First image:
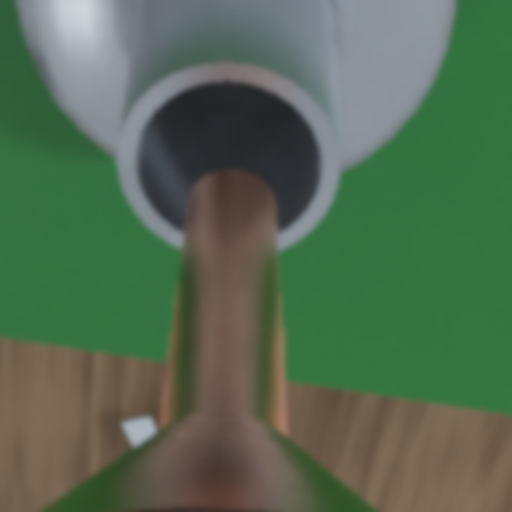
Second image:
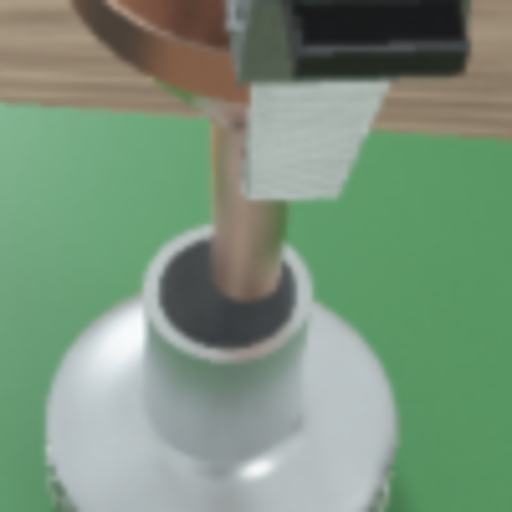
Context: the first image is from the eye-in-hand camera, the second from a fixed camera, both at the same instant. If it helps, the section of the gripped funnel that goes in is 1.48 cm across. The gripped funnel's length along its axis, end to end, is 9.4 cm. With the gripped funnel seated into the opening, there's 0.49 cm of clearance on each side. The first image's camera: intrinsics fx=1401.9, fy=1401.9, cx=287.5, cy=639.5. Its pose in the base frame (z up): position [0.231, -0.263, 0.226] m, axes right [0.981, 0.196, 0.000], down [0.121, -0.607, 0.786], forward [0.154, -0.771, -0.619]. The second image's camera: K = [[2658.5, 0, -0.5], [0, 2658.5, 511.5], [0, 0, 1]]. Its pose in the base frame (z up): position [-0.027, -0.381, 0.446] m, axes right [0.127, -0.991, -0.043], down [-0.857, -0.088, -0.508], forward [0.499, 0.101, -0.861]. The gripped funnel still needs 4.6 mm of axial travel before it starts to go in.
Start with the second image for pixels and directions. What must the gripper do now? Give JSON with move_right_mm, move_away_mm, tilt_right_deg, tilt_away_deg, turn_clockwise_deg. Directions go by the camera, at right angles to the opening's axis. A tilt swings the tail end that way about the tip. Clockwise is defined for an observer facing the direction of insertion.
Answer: {"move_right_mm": -3.1, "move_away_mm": -0.9, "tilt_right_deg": 0, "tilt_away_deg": 0, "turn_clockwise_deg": 0}
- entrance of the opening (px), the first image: (228, 167)
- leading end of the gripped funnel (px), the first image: (231, 209)
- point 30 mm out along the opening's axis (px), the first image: (222, 313)
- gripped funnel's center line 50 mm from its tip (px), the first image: (221, 479)
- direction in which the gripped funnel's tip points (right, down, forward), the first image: [0.00, -0.79, 0.62]
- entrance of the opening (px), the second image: (227, 291)
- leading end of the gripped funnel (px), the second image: (246, 273)
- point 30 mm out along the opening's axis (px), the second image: (233, 187)
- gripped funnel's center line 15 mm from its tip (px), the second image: (249, 221)
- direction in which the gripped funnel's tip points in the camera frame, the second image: [0.04, 0.51, 0.86]
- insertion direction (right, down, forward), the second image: [0.04, 0.51, 0.86]
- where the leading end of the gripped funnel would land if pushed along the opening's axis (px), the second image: (245, 288)
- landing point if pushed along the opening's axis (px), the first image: (232, 188)
